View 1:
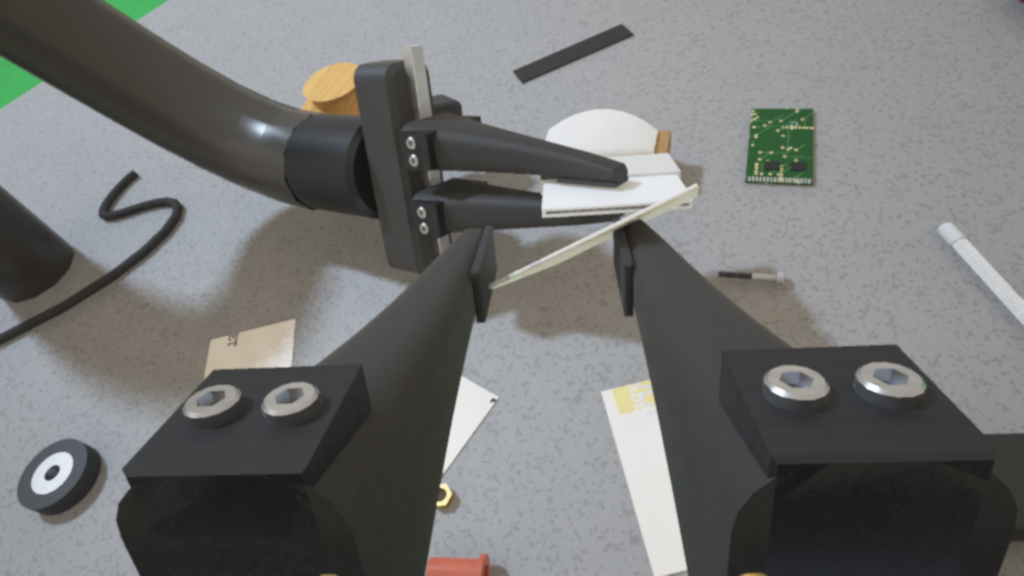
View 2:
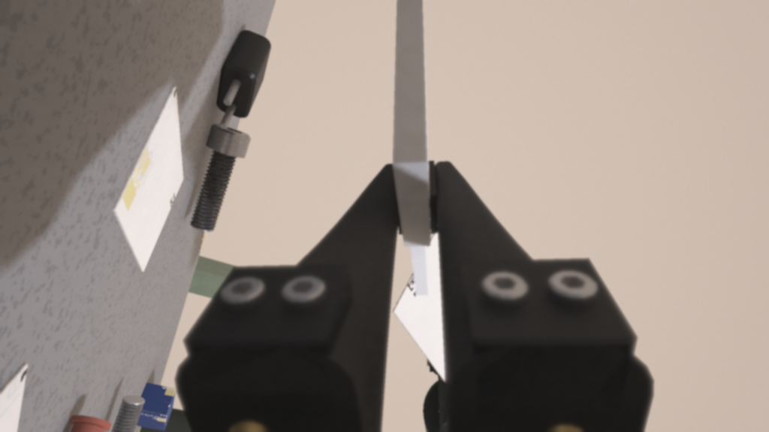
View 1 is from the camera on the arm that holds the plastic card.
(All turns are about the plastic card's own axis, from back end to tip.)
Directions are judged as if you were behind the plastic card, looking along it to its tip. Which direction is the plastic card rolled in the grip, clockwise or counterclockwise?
Counterclockwise

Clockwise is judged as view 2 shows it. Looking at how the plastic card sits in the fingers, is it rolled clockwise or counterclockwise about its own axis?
Clockwise

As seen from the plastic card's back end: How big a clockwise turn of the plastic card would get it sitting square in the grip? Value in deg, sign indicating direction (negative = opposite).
23

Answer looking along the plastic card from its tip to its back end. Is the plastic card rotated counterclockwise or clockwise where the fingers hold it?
Clockwise
